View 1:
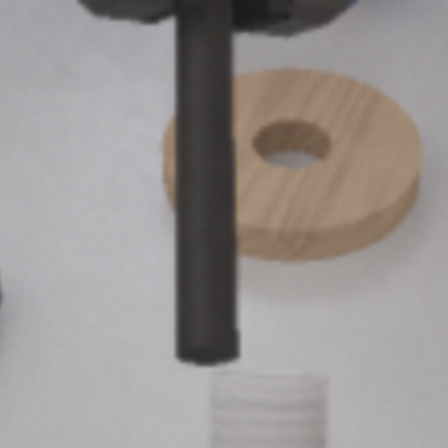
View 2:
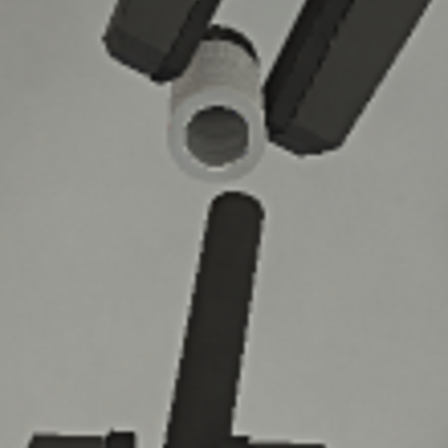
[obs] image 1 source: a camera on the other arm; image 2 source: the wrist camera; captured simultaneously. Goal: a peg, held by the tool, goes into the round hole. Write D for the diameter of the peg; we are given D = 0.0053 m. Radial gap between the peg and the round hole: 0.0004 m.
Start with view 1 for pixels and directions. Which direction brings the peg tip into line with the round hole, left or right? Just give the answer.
Right
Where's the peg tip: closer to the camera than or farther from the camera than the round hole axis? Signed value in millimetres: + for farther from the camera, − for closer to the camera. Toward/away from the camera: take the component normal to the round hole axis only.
5.4
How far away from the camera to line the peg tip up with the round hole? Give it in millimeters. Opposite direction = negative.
-5.4
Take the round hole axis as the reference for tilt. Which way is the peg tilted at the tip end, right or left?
Right
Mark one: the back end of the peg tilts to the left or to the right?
left
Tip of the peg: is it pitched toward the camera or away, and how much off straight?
Toward, 20°
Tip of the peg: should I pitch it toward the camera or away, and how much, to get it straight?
Away, 20°
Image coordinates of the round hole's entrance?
[269, 374]
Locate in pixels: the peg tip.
[207, 356]
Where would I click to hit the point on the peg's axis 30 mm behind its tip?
[203, 40]
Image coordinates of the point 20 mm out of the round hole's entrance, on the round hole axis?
[275, 120]
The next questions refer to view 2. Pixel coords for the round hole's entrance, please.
[216, 137]
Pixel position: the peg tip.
[236, 212]
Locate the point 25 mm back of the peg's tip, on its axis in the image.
[202, 412]
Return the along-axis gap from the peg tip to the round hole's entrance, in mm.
1.1 mm
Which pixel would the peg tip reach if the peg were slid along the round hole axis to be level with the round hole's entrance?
[236, 208]
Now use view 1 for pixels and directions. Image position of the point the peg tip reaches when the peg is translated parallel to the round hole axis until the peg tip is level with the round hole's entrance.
[207, 369]
